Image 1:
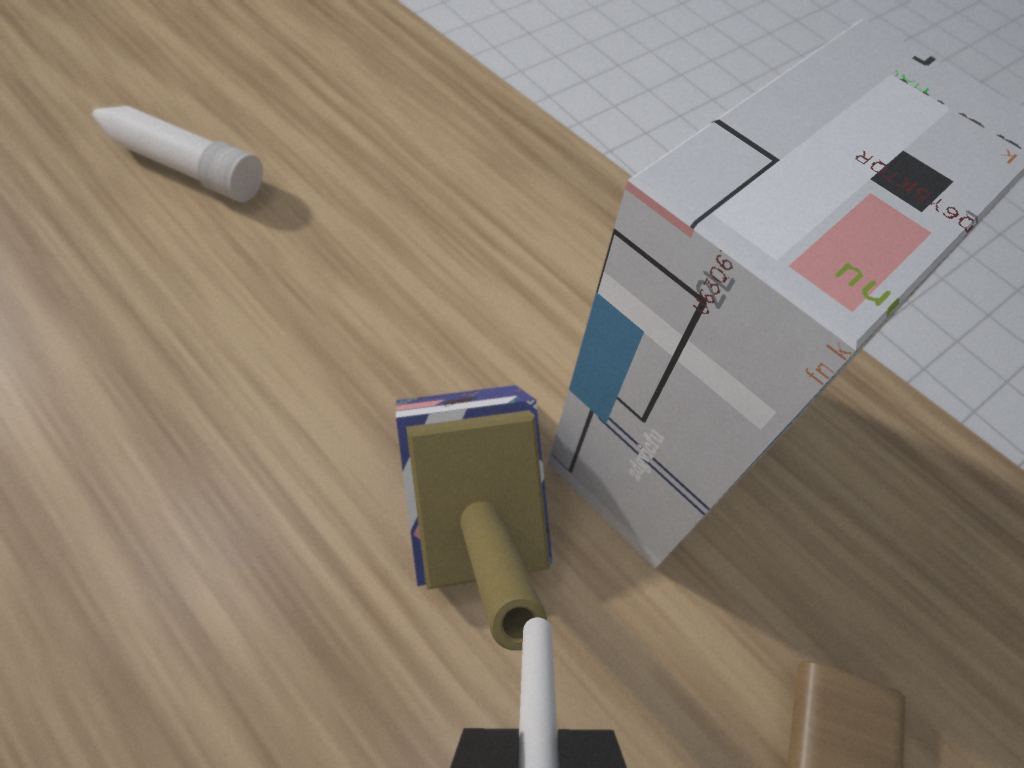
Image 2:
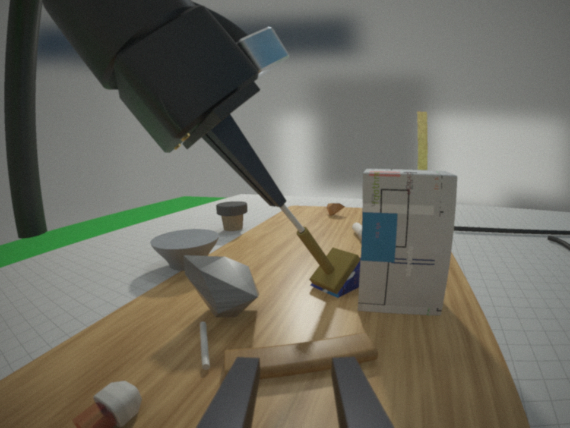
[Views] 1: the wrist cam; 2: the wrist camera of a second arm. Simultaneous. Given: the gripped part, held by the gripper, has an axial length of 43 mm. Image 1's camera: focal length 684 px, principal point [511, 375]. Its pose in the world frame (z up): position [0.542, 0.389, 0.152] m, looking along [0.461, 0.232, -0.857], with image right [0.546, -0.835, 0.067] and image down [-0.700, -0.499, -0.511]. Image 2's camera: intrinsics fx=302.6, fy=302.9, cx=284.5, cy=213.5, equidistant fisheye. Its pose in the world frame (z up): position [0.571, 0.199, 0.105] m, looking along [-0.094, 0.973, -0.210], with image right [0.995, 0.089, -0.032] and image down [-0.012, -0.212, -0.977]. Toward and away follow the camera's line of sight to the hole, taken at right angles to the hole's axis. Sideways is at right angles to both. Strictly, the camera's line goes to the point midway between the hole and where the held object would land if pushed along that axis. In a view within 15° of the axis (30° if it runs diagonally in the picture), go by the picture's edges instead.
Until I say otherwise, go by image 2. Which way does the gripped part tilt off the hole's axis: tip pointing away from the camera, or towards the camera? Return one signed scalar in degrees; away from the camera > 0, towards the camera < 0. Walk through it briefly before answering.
If it were straight, the gripped part would be seen about 53° from end-on
It's seen about 64° from end-on
Its back end leans 64 - 53 = 11° away from the camera, so its tip points towards the camera
Answer: -11
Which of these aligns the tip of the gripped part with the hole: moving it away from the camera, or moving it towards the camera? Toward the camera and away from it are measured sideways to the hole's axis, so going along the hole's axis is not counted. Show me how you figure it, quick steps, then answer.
Image 2: tip at [302, 230], hole at [301, 230]
Image 1: tip at [537, 631], hole at [519, 624]
Let g be the gap along the axis, d the offset away from image 2's camera, and s the offset to the right in image 2
s ≈ 0.4 mm
In image 2 it looks 0.0 mm out along the axis: 0.8 g + 0.6 d = 0.0
In image 1 it looks 1.8 mm out along the axis: 0.47 g - 0.56 d - 0.69 s = 1.8
Solving: g = 1.7 mm, d = -2.3 mm
Answer: Away
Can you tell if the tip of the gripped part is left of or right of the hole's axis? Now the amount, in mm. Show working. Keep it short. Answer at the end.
Tip at [302, 230], hole at [301, 230]
Gap along the axis ≈ 1.7 mm
Pushed straight in, it lands at [303, 232]
Its miss has a component of 0.6 px right
Scale that way ≈ 1.51 px/mm
Offset = 0.6 / 1.51 = 0.4 mm
Answer: Right, 0.4 mm
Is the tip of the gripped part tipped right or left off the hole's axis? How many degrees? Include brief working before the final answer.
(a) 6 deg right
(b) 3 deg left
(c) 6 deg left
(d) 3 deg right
Tip at [302, 230]
20 mm back along its center line: [283, 208]
If it were straight, that would be at [286, 209]
The difference has a component of 1.8 px left
At about 1.6 px/mm, that's 1.8 / 1.6 = 1.1 mm
Its back end leans asin(1.1 / 20) = 3° that way, so its tip points right
Answer: d
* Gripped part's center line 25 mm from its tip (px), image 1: [538, 746]
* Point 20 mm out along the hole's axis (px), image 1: [550, 707]
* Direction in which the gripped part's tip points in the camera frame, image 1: [0.03, -0.10, 0.99]
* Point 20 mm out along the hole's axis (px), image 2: [286, 209]
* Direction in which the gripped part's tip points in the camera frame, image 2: [0.59, 0.72, 0.36]
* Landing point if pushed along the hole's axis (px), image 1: [535, 625]
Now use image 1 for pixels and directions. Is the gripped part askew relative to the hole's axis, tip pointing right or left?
Right
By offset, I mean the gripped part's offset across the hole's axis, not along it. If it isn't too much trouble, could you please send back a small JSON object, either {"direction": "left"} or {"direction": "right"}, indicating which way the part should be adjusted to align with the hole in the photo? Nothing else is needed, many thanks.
{"direction": "left"}
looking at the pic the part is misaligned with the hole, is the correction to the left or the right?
to the left
